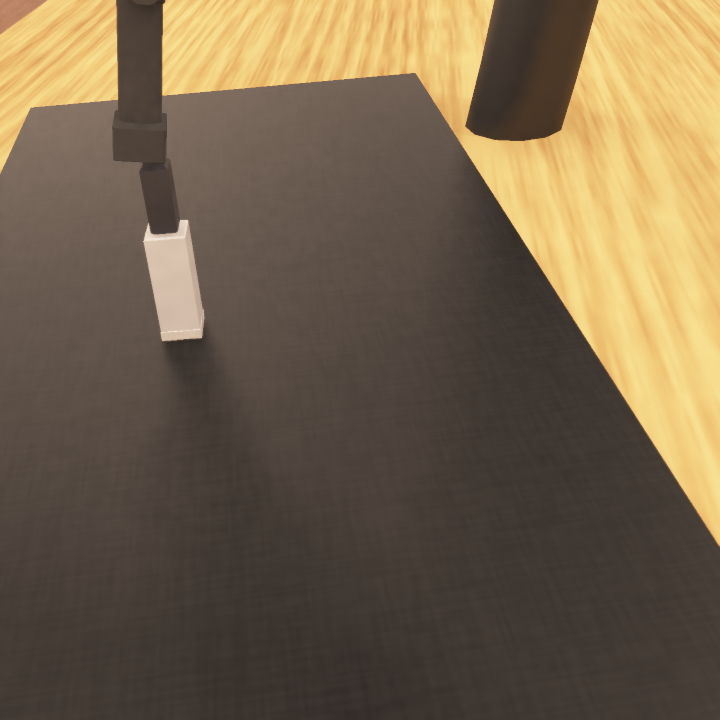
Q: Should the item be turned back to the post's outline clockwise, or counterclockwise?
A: clockwise

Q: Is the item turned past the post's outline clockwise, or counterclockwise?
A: counterclockwise

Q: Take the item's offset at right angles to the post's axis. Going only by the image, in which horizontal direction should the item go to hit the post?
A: Rightward

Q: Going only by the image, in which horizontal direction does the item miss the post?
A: Leftward

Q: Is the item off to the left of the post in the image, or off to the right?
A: It's off to the left.

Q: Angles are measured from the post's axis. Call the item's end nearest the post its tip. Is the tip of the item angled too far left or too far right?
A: Too far left

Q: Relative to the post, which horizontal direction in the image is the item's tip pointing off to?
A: Left

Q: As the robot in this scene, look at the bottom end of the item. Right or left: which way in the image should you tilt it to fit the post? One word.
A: right
